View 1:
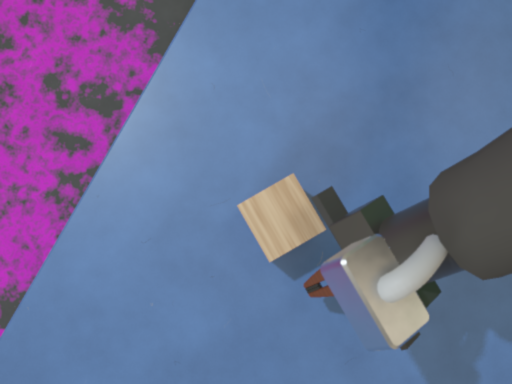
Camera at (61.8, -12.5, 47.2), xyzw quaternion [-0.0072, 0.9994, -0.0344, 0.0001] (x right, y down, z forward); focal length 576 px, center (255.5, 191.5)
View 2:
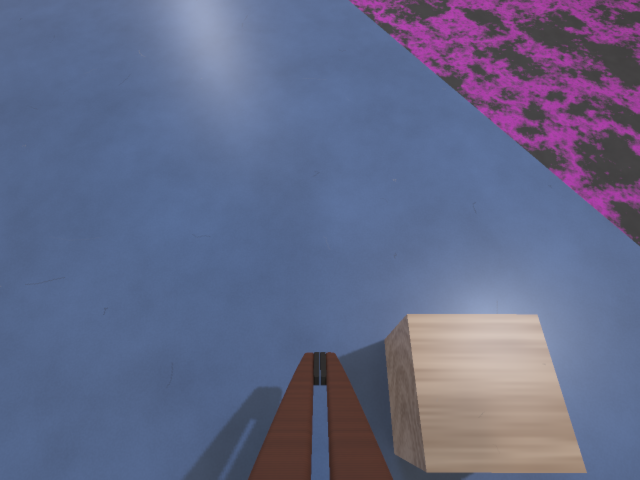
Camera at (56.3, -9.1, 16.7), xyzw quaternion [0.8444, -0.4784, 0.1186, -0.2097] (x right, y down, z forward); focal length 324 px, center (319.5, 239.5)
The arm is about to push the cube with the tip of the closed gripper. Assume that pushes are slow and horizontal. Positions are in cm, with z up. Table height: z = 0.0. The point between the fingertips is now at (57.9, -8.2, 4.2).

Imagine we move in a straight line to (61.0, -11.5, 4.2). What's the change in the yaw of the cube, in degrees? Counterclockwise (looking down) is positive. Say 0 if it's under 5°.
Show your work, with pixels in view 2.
The push goes from (319, 356) to (436, 328).
In view 2, it goes mostly right.
The center of mass is at (460, 389). Projected to the push's height, it's at (479, 386).
The push's line passes above the center of mass.
Pushing right, above the center of mass, turns it clockwise.
Answer: -24
